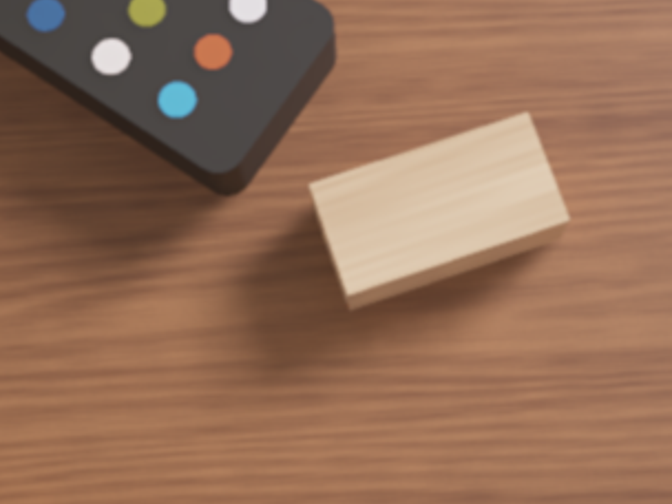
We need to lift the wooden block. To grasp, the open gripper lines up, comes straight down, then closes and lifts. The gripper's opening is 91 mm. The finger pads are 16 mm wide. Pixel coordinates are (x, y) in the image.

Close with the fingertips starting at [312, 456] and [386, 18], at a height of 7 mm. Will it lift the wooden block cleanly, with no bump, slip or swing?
Yes.
